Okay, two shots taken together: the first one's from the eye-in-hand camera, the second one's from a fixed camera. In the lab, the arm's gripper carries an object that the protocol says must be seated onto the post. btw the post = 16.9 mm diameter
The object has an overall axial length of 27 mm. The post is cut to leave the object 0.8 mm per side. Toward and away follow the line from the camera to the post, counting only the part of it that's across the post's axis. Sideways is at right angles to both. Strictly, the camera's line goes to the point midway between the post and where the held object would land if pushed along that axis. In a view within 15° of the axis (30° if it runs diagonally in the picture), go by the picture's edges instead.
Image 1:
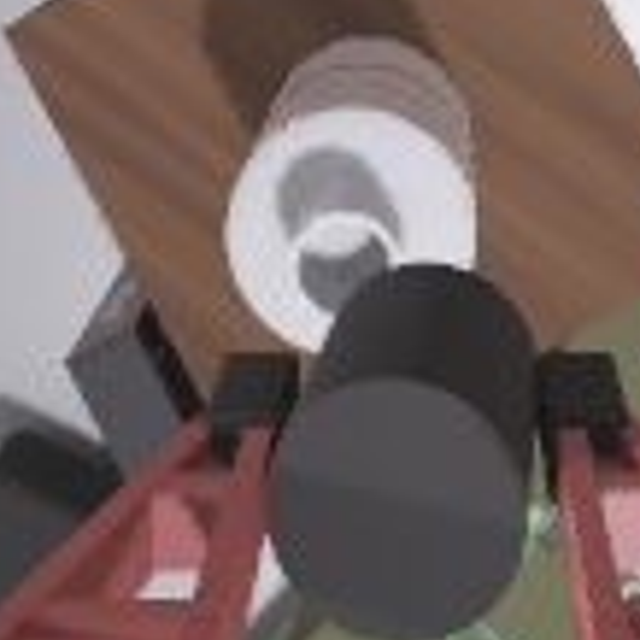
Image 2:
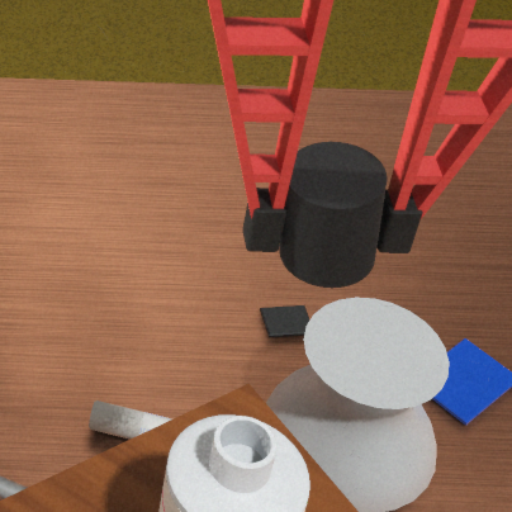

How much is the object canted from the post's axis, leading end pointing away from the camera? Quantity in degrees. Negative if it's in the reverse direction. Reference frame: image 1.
-1

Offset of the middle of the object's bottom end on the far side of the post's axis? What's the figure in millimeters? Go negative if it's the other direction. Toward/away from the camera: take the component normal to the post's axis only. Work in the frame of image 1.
-14

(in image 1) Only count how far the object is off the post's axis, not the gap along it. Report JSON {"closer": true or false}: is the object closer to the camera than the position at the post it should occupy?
{"closer": true}

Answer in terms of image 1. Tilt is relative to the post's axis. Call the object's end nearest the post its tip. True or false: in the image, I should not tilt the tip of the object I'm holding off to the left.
False

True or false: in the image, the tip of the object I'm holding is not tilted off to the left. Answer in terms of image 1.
True
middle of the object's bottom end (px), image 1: [431, 369]
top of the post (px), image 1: [344, 268]
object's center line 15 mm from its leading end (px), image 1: [412, 442]
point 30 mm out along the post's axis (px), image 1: [327, 358]
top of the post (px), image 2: [245, 441]
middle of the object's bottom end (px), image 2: [326, 253]
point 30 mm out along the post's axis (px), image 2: [262, 371]
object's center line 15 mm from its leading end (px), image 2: [331, 210]
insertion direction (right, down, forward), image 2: [-0.01, 0.76, 0.65]
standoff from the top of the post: 60 mm
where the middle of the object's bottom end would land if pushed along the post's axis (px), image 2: [287, 404]
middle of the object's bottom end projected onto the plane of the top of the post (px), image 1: [435, 185]
